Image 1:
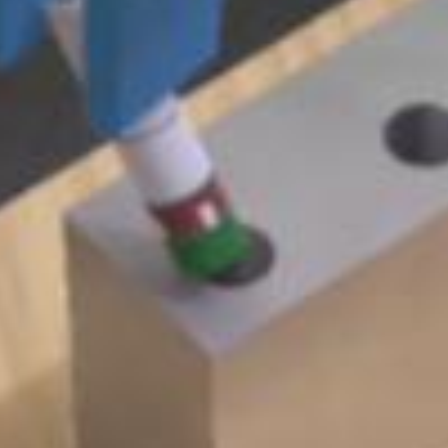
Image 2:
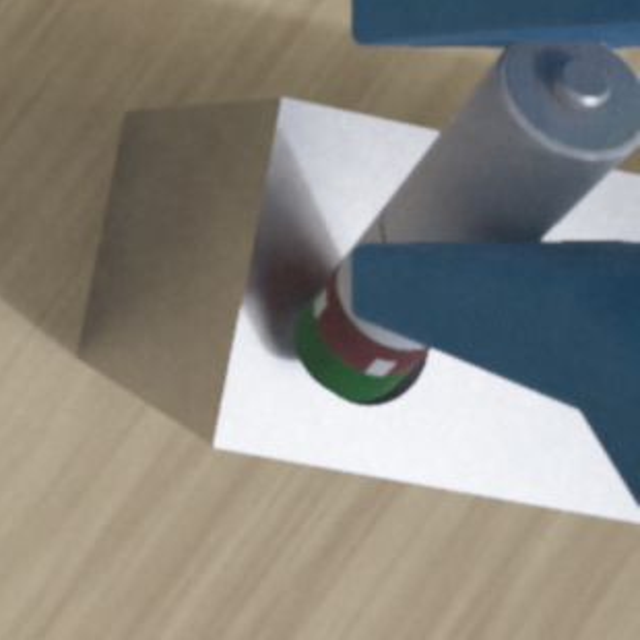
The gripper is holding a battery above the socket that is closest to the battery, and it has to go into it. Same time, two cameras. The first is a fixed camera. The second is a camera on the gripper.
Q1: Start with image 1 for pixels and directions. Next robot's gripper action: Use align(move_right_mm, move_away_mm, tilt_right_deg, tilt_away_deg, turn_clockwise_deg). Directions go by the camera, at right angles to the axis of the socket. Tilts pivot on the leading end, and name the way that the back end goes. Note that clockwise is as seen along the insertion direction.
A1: align(2.6, 2.9, 23, -21, 0)
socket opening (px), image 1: (231, 255)
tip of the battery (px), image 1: (212, 253)
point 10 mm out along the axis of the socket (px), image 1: (230, 207)
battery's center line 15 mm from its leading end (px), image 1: (166, 164)
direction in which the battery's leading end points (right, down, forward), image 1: [0.37, 0.74, 0.56]
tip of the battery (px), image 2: (347, 347)
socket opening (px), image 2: (370, 343)
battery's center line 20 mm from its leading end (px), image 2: (433, 250)
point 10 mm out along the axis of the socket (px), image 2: (418, 358)
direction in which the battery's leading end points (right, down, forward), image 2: [-0.13, 0.51, 0.85]
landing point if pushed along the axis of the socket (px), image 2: (331, 342)
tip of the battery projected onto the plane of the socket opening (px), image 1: (212, 271)
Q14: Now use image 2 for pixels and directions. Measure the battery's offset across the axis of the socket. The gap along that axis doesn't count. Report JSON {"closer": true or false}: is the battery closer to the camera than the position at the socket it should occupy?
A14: {"closer": true}
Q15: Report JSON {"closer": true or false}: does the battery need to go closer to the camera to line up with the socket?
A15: {"closer": false}
